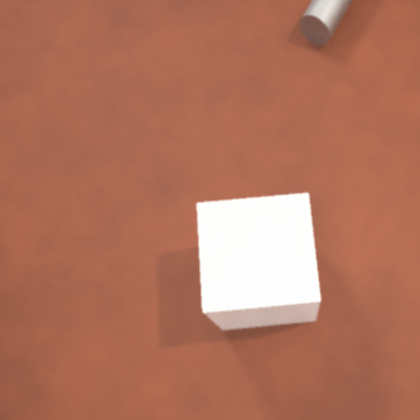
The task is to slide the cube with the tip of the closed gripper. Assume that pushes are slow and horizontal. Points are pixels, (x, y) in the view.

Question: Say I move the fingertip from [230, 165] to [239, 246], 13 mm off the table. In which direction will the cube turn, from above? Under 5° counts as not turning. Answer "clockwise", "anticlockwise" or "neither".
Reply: anticlockwise
